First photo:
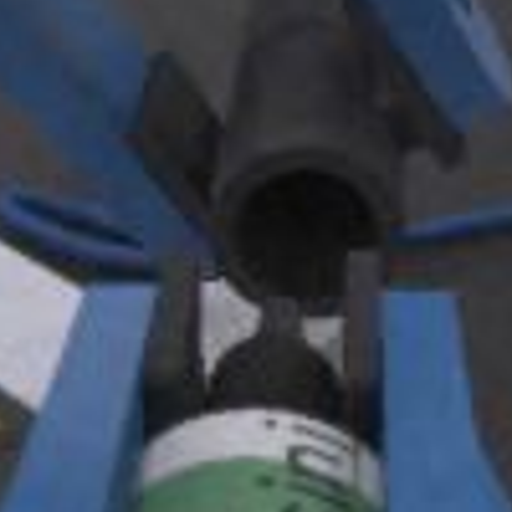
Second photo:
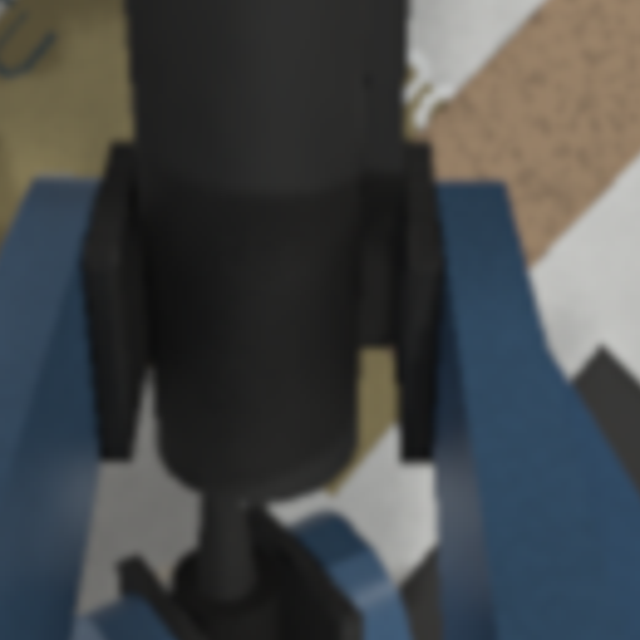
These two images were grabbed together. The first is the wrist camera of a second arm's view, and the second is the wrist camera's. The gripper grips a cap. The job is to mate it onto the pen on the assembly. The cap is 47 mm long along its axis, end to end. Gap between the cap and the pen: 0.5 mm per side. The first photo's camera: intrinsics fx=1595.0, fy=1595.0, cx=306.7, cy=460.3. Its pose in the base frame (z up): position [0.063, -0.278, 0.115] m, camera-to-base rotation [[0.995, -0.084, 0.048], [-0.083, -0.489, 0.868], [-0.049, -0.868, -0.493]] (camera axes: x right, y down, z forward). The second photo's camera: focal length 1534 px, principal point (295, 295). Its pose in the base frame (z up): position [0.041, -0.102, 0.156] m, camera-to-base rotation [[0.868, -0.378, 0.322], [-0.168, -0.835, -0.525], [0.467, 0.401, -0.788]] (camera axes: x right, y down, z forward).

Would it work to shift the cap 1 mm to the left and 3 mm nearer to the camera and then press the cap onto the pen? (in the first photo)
No. That move goes the wrong way. Shift the cap 1 mm to the left and 3 mm further from the camera. Then guide it straight on.
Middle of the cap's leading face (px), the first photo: (306, 236)
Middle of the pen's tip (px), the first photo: (281, 313)
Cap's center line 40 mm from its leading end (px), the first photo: (322, 33)
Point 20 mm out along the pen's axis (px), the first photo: (294, 187)
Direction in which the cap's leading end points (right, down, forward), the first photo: [-0.04, 0.59, -0.81]
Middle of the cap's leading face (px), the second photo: (257, 439)
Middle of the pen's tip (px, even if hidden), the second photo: (220, 484)
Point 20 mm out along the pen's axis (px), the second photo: (211, 261)
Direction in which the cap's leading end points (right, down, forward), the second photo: [0.00, 0.83, 0.56]
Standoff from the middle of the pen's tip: 6 mm
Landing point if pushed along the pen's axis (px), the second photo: (259, 500)
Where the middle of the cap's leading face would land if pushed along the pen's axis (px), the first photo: (303, 276)
